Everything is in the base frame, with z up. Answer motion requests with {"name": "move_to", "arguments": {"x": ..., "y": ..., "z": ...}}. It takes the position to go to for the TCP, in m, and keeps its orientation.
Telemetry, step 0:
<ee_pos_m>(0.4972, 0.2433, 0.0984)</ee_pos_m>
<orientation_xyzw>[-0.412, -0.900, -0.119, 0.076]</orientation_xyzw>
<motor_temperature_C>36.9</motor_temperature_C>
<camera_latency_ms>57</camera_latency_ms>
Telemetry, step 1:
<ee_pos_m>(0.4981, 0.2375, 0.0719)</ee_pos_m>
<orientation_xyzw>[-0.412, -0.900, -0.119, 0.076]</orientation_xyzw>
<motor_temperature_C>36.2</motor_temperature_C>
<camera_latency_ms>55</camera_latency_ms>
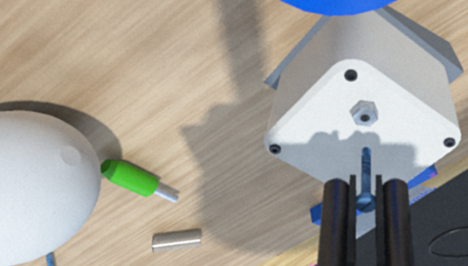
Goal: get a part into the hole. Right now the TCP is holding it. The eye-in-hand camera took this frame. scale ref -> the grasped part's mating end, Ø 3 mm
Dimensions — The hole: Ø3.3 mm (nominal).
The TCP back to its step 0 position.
{"name": "move_to", "arguments": {"x": 0.4972, "y": 0.2433, "z": 0.0984}}
